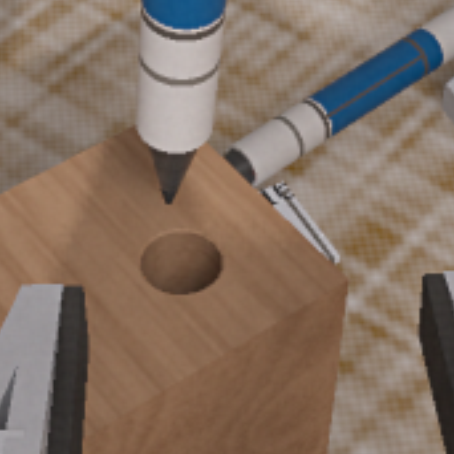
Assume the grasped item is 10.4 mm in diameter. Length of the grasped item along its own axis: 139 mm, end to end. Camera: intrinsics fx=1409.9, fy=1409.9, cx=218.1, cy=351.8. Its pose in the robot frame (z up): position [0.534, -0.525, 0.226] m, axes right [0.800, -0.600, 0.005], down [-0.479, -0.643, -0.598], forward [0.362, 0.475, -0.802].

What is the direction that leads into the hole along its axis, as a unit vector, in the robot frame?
[0.00, 0.00, -1.00]
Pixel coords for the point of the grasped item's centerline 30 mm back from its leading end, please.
[179, 55]
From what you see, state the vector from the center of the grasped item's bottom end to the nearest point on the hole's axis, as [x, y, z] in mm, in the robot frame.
[-0.3, -3.3, 0.0]
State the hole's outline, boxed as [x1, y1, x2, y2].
[140, 230, 222, 292]
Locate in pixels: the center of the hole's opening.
[181, 261]
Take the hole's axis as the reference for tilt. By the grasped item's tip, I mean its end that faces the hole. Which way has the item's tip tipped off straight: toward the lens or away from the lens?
Away from the lens, by 5°.
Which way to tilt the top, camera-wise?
Away from the camera.
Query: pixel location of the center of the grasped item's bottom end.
[168, 202]
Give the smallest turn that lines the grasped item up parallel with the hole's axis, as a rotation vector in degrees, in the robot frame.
[-6, -1, 0]
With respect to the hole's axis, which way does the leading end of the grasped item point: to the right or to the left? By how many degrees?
left, 4°
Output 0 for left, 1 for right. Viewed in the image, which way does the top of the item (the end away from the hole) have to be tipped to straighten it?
0
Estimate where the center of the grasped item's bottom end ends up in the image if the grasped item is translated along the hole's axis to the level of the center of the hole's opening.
[170, 246]
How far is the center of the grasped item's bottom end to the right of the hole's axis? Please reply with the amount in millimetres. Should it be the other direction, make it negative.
-1.6
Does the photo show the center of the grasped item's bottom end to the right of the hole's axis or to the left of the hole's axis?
left
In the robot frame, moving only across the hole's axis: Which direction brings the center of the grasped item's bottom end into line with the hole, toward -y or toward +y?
-y
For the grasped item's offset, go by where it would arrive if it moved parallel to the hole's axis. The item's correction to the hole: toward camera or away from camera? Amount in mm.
Toward camera, 2.9 mm.
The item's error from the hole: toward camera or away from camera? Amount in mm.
Away from camera, 2.9 mm.
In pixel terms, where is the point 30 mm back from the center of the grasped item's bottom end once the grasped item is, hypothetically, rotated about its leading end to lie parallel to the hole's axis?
[163, 41]
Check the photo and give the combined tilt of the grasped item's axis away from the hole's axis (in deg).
6°
